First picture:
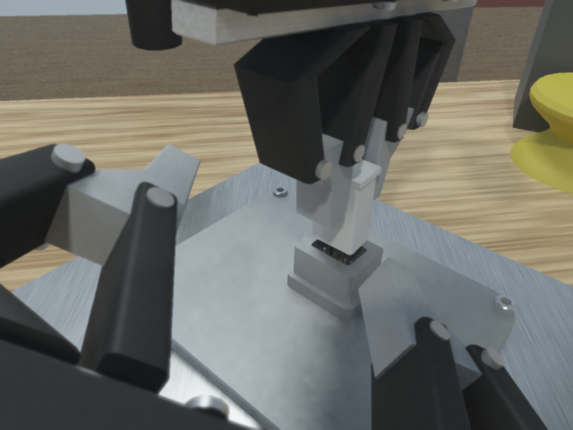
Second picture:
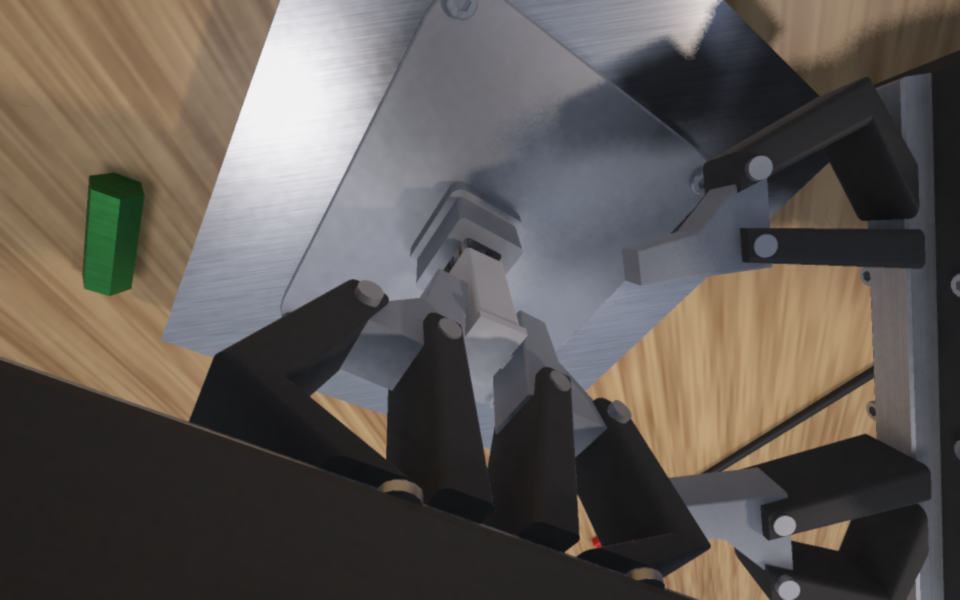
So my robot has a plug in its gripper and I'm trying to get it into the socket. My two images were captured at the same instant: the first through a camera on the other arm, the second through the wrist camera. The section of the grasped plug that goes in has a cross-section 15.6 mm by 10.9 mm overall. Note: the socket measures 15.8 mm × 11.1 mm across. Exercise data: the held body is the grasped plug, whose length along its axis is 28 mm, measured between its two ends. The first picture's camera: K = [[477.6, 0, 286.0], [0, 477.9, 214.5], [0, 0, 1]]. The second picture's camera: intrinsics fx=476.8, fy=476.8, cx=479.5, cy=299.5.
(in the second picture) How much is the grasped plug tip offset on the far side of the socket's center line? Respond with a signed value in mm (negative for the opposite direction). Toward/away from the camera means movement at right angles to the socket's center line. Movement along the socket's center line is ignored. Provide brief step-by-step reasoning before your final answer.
The second picture: tip at (469, 277), socket at (468, 268)
The first picture: tip at (339, 237), socket at (338, 247)
Let g be the gap along the axis, d the offset away from the second picture's camera, and s the offset to the right in the second picture
s ≈ -0.1 mm
In the second picture it looks 2.3 mm out along the axis: 0.55 g + 0.84 d = 2.3
In the first picture it looks 3.2 mm out along the axis: 0.78 g - 0.07 d - 0.63 s = 3.2
Solving: g = 4.0 mm, d = 0.1 mm
=> 0.1
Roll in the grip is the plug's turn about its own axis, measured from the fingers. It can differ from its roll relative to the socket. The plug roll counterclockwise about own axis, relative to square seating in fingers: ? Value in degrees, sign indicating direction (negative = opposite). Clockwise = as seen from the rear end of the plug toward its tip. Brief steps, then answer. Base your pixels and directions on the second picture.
Across its tip, its midline runs from (450, 269) to (487, 285)
Square in the fingers, that would run from (450, 269) to (487, 285)
So it's rolled about 0°
=> 0
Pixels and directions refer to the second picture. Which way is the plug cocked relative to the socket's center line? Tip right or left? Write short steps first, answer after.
Tip at (469, 277)
20 mm back along its center line: (478, 329)
If it were straight, that would be at (475, 328)
The difference has a component of 2.7 px right
At about 4.54 px/mm, that's 2.7 / 4.54 = 0.6 mm
Its rear end leans asin(0.6 / 20) = 2° that way, so its tip points left
=> left
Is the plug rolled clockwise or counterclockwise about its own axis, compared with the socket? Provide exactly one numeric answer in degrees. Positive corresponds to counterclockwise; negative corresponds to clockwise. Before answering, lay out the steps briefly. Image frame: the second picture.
Across its tip, its midline runs from (450, 269) to (487, 285)
Matched to the socket, that would run from (451, 269) to (487, 286)
So it's rolled about 2° counterclockwise
=> 2
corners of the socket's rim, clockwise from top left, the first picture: (309, 244), (329, 229), (368, 249), (348, 266)
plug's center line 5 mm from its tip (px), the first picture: (340, 225)
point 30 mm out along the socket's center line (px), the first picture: (347, 168)
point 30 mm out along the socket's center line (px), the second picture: (477, 346)
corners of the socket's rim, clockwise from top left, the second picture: (466, 236), (503, 255), (470, 298), (434, 281)
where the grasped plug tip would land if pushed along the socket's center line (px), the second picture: (468, 269)
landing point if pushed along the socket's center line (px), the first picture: (338, 247)
